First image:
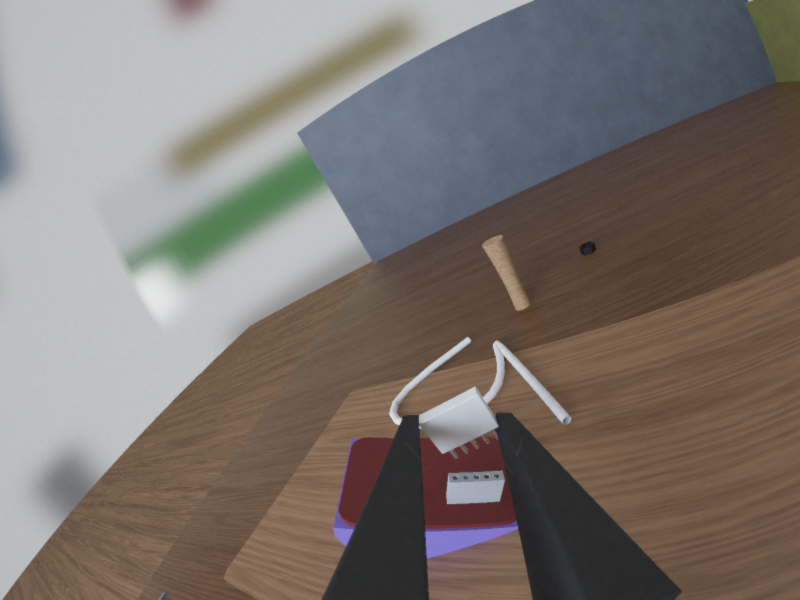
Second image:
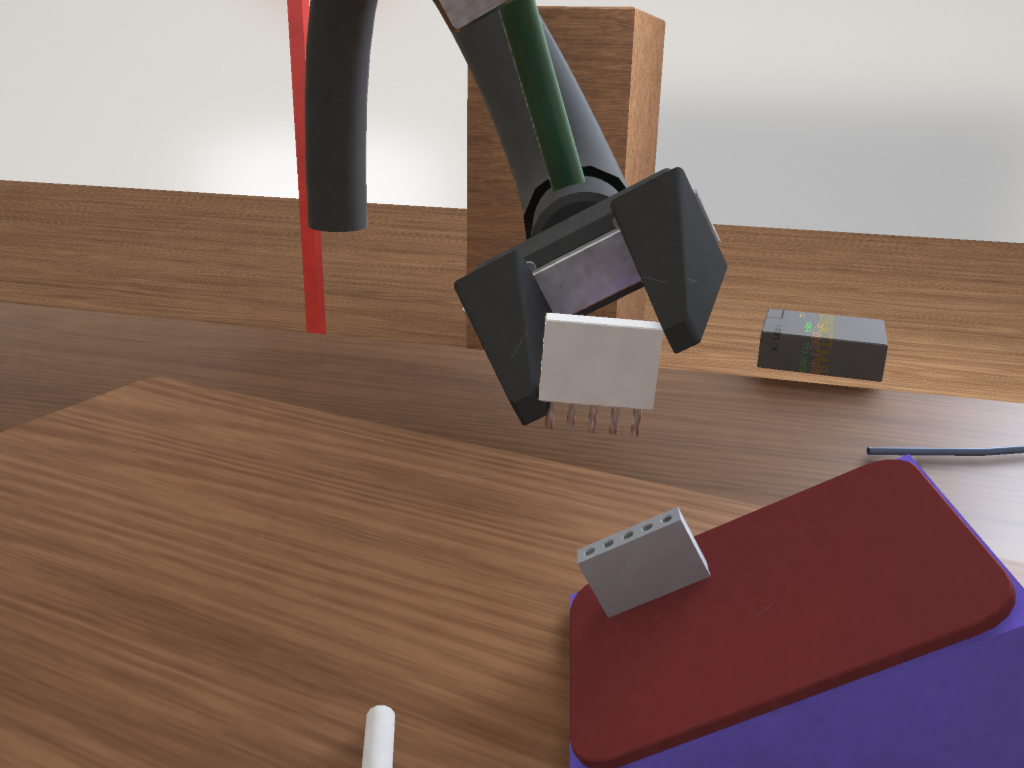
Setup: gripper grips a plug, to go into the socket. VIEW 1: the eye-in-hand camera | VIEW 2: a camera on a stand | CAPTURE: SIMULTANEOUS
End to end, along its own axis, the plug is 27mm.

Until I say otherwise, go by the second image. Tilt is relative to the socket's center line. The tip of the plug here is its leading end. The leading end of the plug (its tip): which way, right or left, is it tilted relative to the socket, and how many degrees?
Left, 32°
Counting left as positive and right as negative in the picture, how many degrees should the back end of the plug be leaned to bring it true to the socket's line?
32°
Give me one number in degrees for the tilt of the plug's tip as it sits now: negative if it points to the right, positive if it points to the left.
+32°
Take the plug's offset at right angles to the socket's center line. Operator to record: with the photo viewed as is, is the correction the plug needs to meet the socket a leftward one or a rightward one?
Leftward
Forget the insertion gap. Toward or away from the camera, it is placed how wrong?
Too far away from the camera
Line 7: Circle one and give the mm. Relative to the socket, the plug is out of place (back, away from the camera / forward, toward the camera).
Back, away from the camera, 5 mm
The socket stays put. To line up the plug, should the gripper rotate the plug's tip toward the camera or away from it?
Rotate the tip 6° toward the camera.
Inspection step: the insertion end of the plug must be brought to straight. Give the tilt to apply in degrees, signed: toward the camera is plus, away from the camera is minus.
6°
